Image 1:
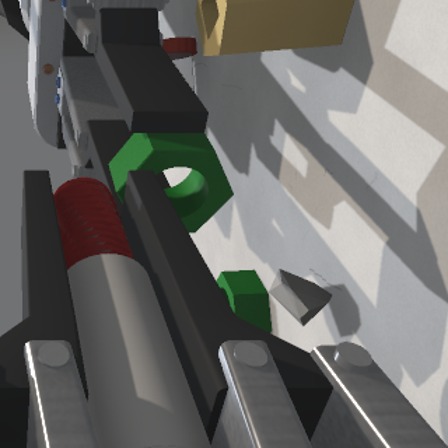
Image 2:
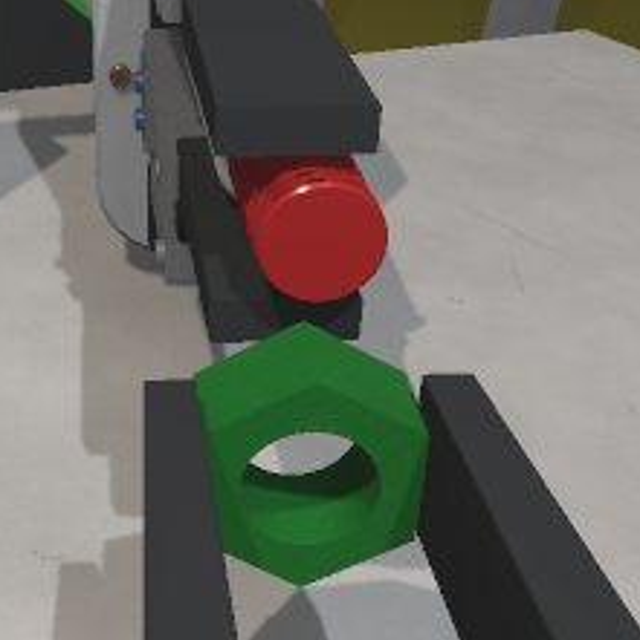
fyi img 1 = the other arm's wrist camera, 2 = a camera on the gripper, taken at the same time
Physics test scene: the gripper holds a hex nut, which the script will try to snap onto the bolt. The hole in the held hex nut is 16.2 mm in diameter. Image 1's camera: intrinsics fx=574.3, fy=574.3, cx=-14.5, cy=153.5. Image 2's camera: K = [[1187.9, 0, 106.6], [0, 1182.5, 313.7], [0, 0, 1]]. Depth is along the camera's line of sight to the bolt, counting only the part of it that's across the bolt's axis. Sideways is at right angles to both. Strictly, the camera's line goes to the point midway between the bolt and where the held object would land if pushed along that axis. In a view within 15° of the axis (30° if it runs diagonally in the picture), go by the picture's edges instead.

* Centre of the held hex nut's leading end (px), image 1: (175, 194)
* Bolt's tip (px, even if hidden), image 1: (81, 202)
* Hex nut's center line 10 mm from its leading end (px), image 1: (166, 172)
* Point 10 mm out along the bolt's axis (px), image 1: (75, 181)
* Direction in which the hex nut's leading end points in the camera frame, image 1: [-0.03, 0.52, -0.85]
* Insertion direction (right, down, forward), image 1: [0.00, 0.49, -0.87]
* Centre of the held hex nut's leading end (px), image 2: (295, 422)
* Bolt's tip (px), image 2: (322, 245)
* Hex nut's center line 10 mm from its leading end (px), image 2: (305, 471)
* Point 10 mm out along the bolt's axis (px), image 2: (339, 283)
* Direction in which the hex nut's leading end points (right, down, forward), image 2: [0.02, -0.50, 0.87]
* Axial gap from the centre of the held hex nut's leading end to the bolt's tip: 0.9 mm
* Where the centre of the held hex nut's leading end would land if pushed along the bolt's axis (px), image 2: (294, 418)
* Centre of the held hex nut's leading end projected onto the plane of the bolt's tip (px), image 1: (176, 195)

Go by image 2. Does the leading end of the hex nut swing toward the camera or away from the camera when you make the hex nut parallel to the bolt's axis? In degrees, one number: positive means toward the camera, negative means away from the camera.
-1

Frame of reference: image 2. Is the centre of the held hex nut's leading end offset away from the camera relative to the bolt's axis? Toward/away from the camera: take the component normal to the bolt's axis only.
Yes

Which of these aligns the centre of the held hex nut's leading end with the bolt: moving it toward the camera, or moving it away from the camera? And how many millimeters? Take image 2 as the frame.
Toward, 21.6 mm
